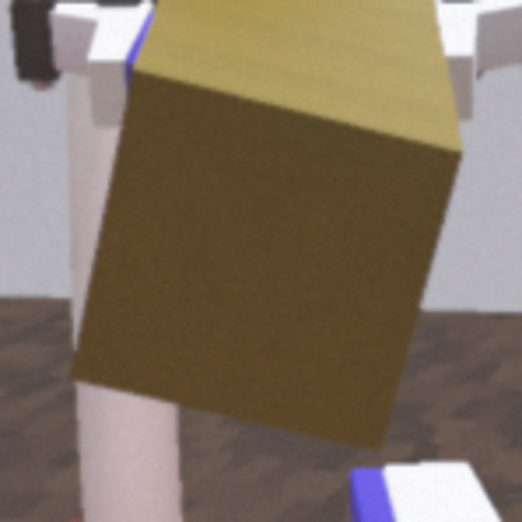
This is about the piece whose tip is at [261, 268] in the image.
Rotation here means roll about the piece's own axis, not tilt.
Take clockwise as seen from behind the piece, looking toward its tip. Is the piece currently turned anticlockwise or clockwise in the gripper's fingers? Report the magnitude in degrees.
anticlockwise, 16°
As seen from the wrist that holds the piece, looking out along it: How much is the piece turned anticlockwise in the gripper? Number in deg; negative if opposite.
16
